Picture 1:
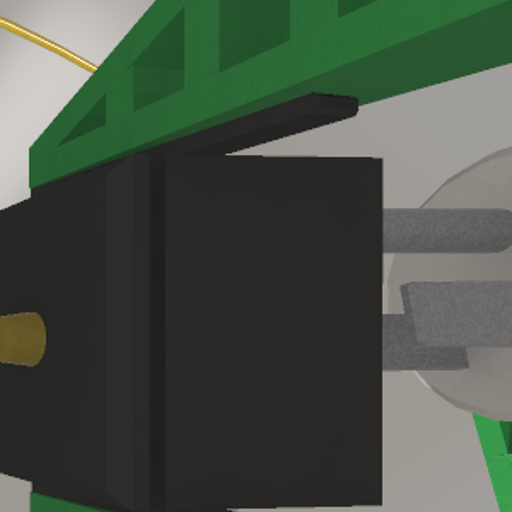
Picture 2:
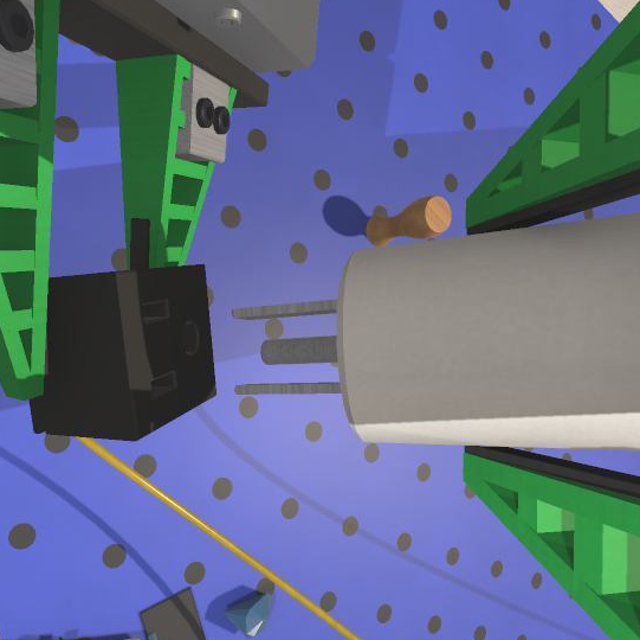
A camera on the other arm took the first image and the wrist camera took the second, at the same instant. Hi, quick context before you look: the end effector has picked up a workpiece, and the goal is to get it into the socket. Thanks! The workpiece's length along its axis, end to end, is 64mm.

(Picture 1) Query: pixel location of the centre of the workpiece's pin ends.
(343, 283)
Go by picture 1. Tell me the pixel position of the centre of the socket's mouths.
(257, 338)
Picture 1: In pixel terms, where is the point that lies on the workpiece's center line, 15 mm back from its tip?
(478, 282)
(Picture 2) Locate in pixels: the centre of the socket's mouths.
(175, 343)
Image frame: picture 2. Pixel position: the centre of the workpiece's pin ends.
(252, 352)
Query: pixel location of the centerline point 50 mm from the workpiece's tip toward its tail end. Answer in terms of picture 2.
(591, 335)
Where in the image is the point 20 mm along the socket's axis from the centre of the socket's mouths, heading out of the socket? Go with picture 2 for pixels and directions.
(281, 341)
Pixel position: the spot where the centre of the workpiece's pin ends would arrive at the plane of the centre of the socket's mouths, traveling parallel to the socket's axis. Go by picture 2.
(192, 352)
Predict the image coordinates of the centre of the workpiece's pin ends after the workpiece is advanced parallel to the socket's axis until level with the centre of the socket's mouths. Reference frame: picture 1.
(236, 283)
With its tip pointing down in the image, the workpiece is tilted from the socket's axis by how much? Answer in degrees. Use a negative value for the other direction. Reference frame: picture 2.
2
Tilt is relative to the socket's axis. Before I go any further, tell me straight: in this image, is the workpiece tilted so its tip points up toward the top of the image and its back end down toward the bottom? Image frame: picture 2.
No
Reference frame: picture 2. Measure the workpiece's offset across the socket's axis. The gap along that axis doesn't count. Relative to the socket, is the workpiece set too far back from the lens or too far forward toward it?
Too far back from the lens, 6.3 mm.
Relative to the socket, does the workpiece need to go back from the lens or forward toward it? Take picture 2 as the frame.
Forward toward the lens, 6.3 mm.
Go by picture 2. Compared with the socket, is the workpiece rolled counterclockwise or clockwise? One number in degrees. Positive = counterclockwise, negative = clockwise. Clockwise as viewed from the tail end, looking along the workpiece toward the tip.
-11
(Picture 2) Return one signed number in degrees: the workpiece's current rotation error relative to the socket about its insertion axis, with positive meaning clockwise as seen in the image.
11
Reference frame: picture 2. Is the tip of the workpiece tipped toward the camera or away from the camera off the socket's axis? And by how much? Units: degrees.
0°
